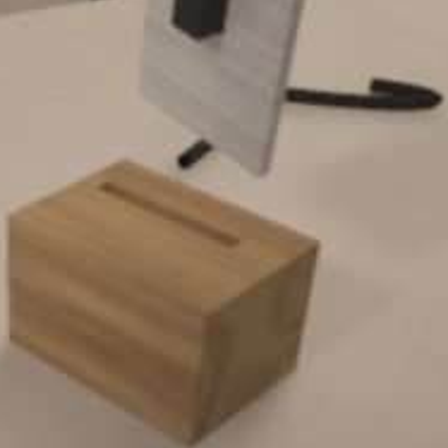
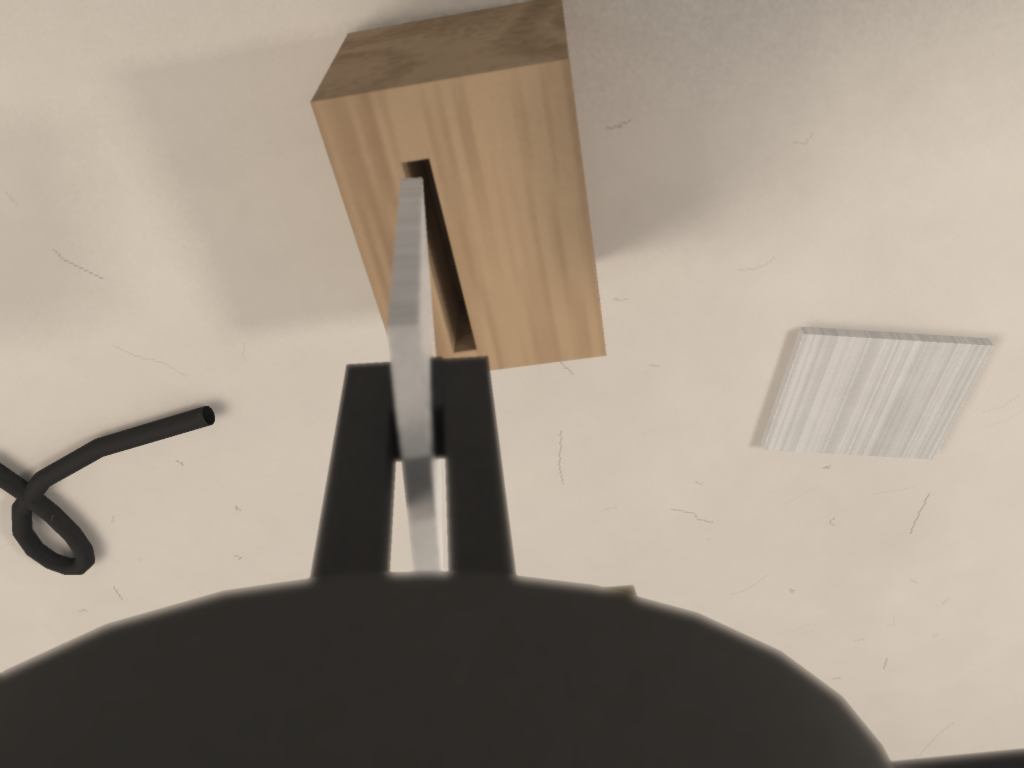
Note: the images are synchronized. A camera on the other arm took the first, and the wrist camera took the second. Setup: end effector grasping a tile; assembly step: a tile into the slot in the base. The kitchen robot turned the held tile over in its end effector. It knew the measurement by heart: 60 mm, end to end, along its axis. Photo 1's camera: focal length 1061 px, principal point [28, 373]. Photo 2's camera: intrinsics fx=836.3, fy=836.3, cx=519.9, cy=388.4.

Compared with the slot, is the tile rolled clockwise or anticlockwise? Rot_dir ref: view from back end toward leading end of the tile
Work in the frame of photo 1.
clockwise

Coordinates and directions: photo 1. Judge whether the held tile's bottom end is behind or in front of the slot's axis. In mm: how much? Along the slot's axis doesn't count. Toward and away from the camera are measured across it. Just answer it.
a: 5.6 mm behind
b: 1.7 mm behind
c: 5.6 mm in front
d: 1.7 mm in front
c

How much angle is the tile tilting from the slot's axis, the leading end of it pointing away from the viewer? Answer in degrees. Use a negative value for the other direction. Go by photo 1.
10.0

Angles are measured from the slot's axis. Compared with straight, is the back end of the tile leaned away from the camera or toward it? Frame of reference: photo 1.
Toward the camera

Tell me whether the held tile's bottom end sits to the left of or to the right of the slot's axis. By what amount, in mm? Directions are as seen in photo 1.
7.2 mm right

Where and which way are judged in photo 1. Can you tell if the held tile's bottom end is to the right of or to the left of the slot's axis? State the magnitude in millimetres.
7.2 mm right
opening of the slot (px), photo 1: [167, 212]
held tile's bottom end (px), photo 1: [200, 131]
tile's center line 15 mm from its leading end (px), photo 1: [207, 84]
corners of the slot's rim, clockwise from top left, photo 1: [96, 187], [109, 180], [243, 240], [231, 247]
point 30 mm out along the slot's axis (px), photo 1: [175, 117]
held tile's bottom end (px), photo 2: [421, 300]
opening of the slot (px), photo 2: [442, 264]
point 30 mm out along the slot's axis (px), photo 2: [430, 340]
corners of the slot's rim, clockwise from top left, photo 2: [402, 163], [429, 158], [476, 350], [453, 353]
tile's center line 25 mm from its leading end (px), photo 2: [420, 361]
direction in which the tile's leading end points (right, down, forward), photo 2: [-0.09, -0.51, 0.85]
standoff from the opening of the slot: 28.9 mm
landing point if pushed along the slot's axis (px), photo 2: [434, 229]
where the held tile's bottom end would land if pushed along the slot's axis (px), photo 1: [191, 223]
